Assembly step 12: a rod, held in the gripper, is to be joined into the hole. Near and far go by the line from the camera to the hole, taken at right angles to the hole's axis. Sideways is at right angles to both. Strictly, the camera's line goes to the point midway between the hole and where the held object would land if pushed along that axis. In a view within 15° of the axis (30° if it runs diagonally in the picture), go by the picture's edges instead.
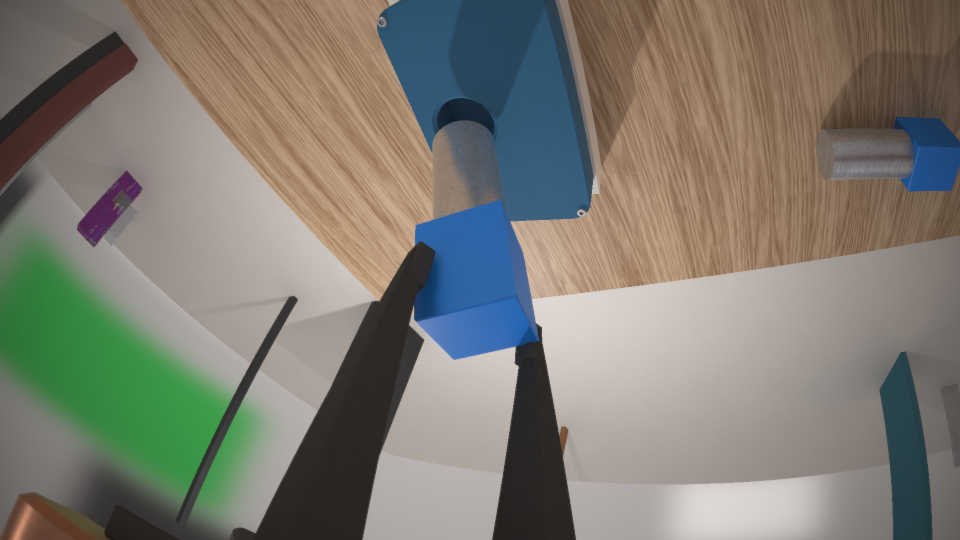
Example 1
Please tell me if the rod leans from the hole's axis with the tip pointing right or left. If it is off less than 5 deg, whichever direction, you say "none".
left
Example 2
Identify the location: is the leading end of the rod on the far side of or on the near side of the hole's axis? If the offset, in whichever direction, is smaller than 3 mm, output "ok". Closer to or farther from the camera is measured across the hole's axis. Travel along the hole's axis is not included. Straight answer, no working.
ok
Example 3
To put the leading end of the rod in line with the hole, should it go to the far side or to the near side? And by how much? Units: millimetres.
near side, 1 mm
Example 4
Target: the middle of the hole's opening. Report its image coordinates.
(464, 126)
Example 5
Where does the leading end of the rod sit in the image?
(463, 146)
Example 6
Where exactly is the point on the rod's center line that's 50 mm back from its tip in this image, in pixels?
(470, 224)
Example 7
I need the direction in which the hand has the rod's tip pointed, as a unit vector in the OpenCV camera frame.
[-0.08, -0.80, 0.60]
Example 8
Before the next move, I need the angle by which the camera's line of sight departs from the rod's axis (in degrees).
36 deg
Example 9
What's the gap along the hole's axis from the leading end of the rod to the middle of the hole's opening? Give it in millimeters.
13 mm
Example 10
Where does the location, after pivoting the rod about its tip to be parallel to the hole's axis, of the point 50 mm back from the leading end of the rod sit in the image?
(425, 217)
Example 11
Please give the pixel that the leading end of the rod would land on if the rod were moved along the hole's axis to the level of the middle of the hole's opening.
(471, 132)
